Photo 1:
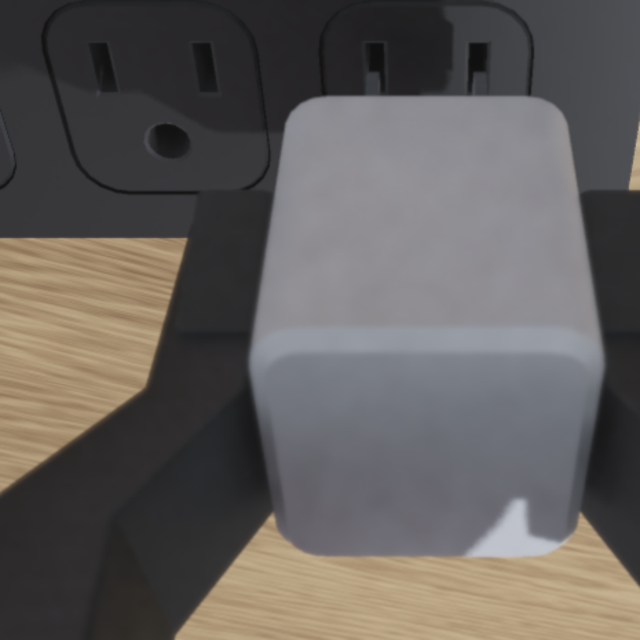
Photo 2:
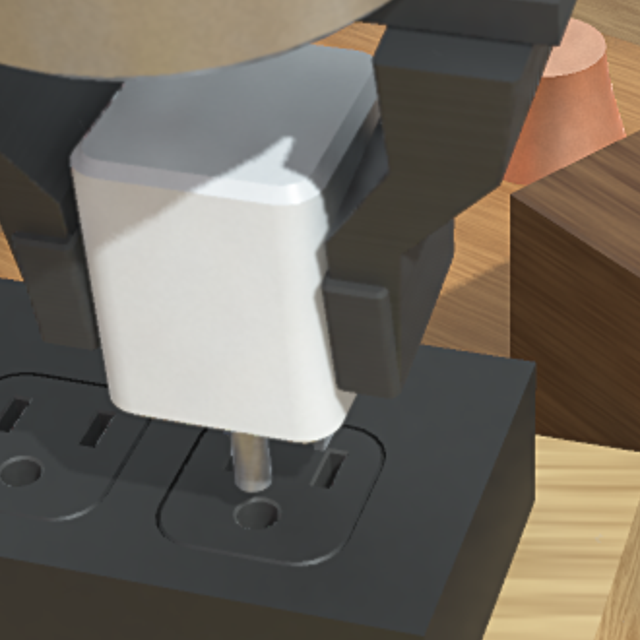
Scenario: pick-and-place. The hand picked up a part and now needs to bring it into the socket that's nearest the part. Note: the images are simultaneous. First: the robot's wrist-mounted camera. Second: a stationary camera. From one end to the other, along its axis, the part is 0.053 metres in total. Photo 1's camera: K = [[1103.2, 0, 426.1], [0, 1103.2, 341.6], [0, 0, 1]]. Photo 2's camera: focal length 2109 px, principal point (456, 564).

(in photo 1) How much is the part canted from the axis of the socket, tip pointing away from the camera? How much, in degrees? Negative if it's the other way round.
0
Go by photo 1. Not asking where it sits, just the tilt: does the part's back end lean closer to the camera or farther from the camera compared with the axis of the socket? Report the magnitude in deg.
0°
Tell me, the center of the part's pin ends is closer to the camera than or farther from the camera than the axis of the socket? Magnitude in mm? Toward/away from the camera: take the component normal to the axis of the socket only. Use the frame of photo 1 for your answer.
0 mm
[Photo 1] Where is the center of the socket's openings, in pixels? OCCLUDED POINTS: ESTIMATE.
(426, 104)
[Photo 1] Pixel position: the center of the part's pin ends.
(426, 128)
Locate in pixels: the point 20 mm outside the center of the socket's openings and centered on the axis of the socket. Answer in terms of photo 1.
(426, 202)
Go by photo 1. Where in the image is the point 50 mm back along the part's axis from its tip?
(426, 440)
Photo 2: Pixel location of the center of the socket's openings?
(272, 484)
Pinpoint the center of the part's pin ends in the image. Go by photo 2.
(269, 454)
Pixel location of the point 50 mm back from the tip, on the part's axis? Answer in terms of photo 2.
(234, 125)
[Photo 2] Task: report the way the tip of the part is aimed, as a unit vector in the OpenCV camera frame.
[0.02, 0.72, 0.69]
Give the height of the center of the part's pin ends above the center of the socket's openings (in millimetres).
5 mm
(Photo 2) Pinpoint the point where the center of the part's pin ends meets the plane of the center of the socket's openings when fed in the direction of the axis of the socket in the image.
(272, 484)
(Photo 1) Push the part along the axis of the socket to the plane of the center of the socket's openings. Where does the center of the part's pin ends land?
(426, 104)
